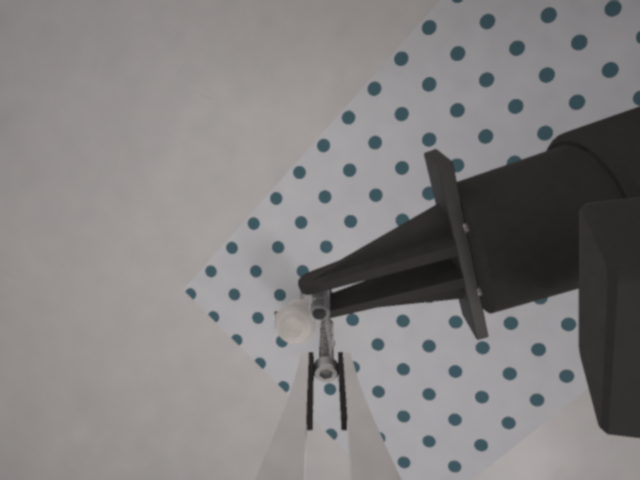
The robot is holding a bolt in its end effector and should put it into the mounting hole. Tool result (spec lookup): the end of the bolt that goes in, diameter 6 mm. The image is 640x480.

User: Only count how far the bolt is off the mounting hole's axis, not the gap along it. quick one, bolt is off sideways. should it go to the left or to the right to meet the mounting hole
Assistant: to the left

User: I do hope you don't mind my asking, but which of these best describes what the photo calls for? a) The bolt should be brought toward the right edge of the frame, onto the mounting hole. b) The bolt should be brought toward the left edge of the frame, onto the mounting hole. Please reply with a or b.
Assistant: b

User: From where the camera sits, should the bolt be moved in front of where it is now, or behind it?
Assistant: in front

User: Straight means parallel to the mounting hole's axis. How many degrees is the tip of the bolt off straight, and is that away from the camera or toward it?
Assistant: 2°, away from the camera
